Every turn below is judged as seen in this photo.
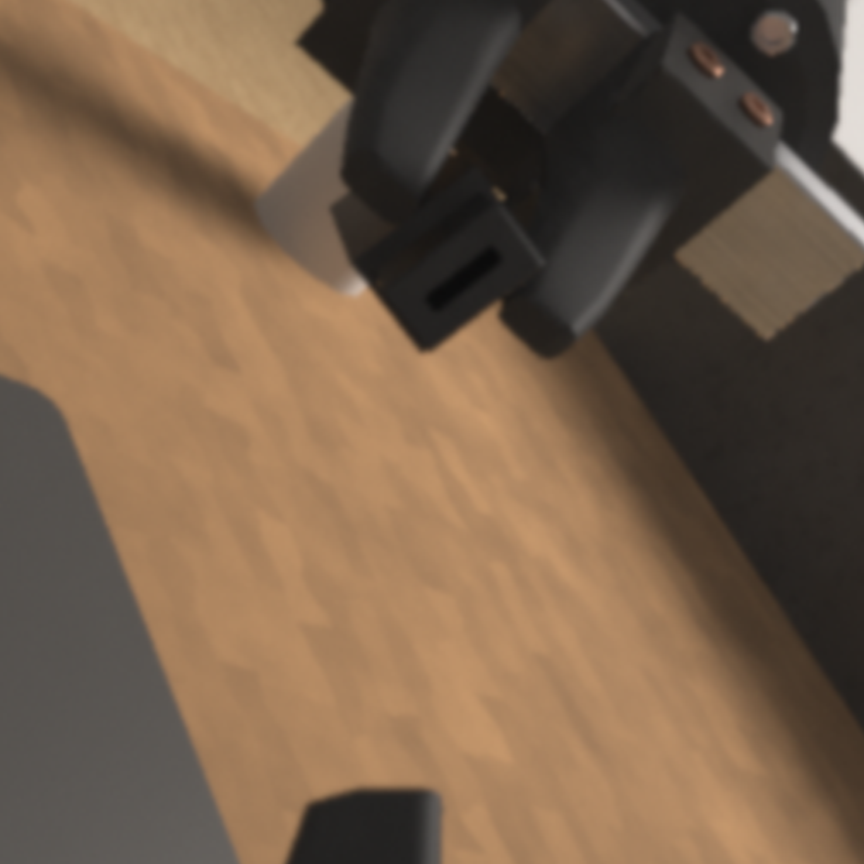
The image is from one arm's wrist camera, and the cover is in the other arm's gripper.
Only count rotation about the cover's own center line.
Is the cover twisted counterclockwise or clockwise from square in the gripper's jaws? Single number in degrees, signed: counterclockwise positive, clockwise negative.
-10.9
